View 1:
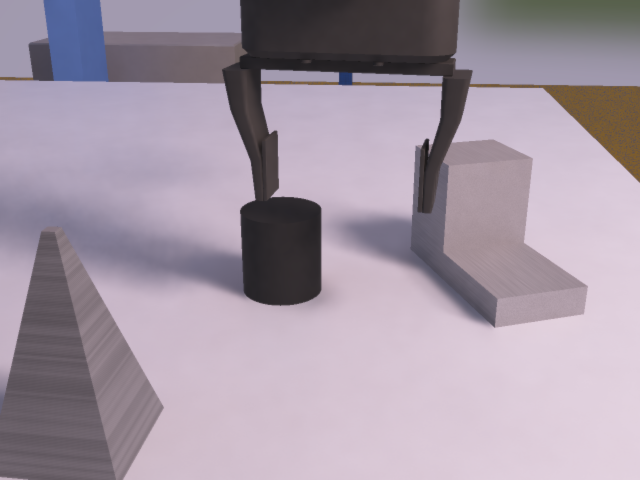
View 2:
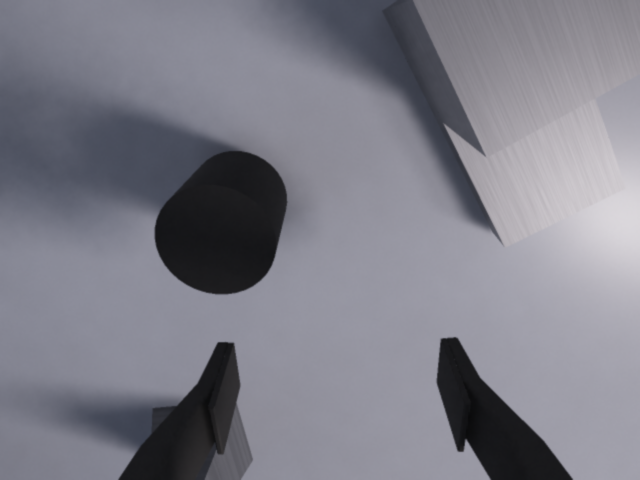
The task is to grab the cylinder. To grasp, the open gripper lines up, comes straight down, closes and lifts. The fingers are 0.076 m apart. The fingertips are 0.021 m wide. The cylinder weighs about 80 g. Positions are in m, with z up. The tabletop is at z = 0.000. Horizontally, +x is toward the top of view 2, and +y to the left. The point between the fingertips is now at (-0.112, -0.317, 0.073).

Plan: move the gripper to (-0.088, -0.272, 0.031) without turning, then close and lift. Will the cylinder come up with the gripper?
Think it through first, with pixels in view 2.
Open fingertips: (150, 258) and (319, 253)
Their height above the table: 0.031 m
Way in: clear.
The fingers overlap it by 0.019 m from their tips.
Width at the pads: 0.045 m
Once gripped, the pads press on it about 15° from head-on.
Weight: about 80 g
Center of mass: (228, 217), 0.016 m horizontally from the middle of where it's gripped
The pads can hold that.
Answer: Yes.
